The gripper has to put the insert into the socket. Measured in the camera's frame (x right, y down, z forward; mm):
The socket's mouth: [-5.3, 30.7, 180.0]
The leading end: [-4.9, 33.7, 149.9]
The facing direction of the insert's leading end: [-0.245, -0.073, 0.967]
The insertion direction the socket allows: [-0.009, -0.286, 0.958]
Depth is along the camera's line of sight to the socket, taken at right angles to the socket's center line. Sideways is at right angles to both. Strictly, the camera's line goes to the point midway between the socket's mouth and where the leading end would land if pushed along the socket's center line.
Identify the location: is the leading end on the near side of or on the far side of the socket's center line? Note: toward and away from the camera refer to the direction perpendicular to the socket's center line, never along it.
near side
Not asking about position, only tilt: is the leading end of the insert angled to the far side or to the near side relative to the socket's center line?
far side
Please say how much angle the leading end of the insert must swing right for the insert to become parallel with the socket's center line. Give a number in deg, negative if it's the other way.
13
